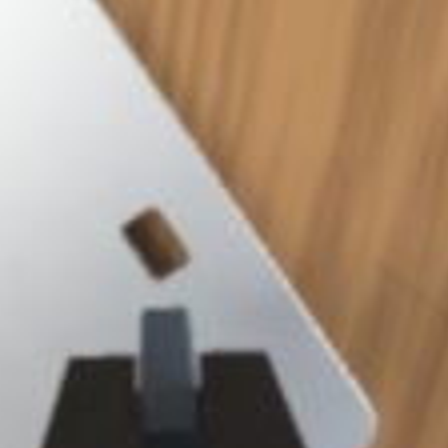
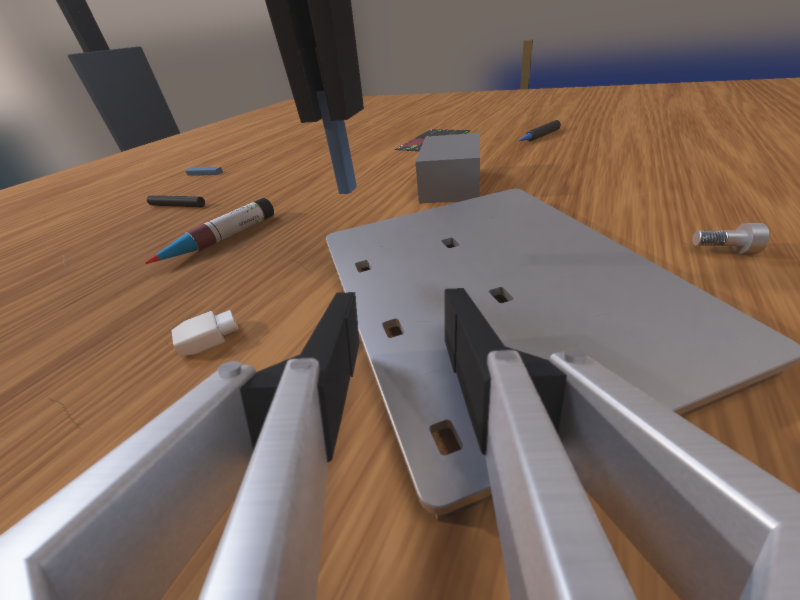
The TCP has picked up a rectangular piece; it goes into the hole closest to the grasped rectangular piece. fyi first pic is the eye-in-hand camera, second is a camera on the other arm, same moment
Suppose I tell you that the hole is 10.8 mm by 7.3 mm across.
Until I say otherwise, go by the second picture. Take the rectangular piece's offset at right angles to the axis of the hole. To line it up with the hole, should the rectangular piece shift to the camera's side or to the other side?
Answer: the camera's side

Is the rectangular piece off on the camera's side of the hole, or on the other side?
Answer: the other side

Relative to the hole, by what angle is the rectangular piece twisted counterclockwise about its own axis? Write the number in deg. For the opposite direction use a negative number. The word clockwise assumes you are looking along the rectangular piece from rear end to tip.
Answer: -32

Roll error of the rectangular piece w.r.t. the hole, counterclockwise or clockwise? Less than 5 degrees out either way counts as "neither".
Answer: clockwise

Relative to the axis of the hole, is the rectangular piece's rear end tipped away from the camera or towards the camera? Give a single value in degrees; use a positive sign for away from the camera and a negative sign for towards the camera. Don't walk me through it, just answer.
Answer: 0

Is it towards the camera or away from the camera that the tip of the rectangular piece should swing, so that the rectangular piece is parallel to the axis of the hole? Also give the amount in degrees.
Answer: 0 degrees

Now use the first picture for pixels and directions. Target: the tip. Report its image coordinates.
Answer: (166, 343)

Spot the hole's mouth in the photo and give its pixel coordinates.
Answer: (155, 244)

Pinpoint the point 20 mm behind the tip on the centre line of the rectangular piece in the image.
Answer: (168, 399)

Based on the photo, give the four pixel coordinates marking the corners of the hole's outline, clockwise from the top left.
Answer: (116, 229), (155, 202), (194, 259), (155, 285)

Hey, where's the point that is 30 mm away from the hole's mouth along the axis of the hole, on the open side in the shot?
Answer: (156, 298)

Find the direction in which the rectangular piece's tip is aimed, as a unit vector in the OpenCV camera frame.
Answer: [-0.03, -0.35, 0.94]

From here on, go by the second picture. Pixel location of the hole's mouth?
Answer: (363, 266)

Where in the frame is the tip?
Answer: (347, 189)

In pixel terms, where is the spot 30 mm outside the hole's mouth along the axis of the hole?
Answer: (352, 213)

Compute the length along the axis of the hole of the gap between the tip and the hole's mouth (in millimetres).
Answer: 40.3 mm

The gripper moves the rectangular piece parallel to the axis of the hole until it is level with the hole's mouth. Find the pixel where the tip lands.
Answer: (363, 263)

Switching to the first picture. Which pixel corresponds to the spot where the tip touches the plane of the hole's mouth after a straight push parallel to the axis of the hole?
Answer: (162, 262)
